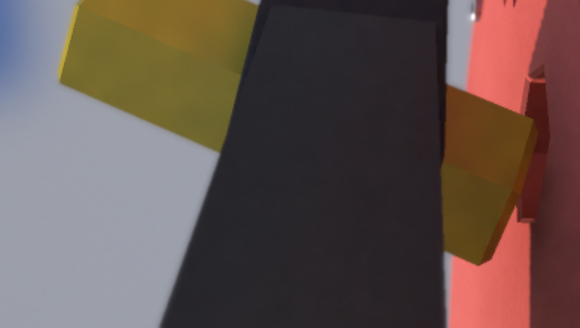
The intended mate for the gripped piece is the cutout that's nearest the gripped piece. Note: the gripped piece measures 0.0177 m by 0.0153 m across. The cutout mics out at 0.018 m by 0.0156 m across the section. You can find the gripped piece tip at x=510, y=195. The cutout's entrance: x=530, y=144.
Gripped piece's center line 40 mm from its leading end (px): x=168, y=49
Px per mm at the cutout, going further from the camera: 1.9
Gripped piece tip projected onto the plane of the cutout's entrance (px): x=533, y=197
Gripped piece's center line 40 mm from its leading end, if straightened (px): x=123, y=158

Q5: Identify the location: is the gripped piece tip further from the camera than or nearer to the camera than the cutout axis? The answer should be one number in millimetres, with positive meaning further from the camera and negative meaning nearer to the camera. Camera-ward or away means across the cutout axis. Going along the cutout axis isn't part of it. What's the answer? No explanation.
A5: -4

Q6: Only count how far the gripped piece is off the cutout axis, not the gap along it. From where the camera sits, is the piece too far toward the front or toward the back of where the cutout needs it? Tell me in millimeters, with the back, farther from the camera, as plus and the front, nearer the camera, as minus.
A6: -4 mm
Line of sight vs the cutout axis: 78°

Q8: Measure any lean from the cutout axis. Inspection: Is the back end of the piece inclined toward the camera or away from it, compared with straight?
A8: The back end is inclined 5° away from the camera.

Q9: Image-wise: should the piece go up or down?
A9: Up

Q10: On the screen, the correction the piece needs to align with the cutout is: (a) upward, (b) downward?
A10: (a) upward
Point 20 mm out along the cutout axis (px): x=349, y=126
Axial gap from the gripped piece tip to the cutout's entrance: 2 mm

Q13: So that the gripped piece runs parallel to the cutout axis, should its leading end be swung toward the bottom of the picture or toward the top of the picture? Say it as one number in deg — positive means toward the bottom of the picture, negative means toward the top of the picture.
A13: -17
